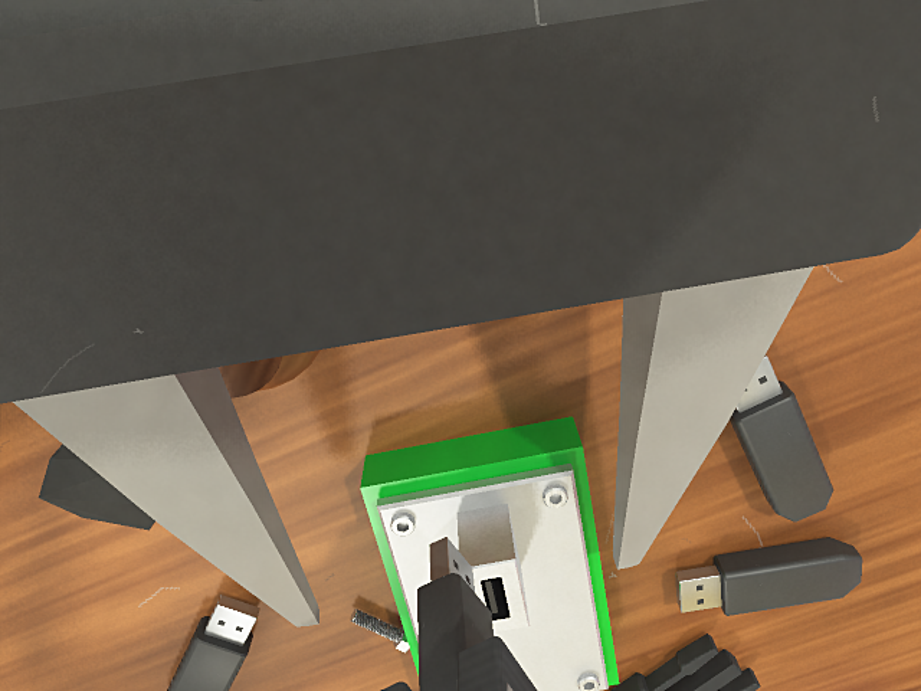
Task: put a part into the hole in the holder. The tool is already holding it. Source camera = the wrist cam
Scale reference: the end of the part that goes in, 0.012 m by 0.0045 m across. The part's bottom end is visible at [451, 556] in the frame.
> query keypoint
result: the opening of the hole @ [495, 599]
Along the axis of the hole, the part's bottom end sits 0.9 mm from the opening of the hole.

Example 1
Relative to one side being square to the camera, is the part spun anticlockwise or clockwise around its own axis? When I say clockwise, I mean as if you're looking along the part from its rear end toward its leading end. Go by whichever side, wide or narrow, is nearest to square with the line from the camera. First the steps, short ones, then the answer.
Across its leading end, its midline runs from [442, 560] to [460, 552]
Square to the camera, that would run from [440, 556] to [461, 555]
So it's rolled about 26° anticlockwise
Answer: anticlockwise

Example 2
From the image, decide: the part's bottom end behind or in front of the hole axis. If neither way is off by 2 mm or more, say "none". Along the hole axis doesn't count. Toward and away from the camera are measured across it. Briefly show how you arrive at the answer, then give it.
Leading end at [451, 556], hole at [495, 599]
Gap along the axis ≈ 0.9 mm
Pushed straight in, it lands at [451, 553]
Its miss has a component of 49.1 px toward the viewer
Scale that way ≈ 3.49 px/mm
Offset = 49.1 / 3.49 = 14.1 mm
Answer: in front

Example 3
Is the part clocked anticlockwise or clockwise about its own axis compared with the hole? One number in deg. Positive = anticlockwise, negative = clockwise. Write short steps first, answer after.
Across its leading end, its midline runs from [442, 560] to [460, 552]
Matched to the hole, that would run from [441, 557] to [461, 554]
So it's rolled about 18° anticlockwise
Answer: 18

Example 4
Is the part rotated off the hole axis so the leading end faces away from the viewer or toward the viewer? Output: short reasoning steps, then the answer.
If it were straight, the part would be seen about 40° from end-on
It's seen about 47° from end-on
Its rear end leans 47 - 40 = 7° away from the viewer, so its leading end points toward the viewer
Answer: toward

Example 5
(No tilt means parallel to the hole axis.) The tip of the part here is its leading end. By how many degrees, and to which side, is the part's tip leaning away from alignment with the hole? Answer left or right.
2 degrees, left

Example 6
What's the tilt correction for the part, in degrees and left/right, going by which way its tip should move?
2° right

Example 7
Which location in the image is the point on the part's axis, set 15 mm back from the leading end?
[455, 612]

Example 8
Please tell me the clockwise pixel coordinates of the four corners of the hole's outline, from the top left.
[479, 580], [501, 576], [510, 617], [489, 621]

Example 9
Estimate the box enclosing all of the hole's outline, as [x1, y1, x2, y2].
[479, 576, 510, 621]

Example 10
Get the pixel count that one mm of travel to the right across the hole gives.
4.4
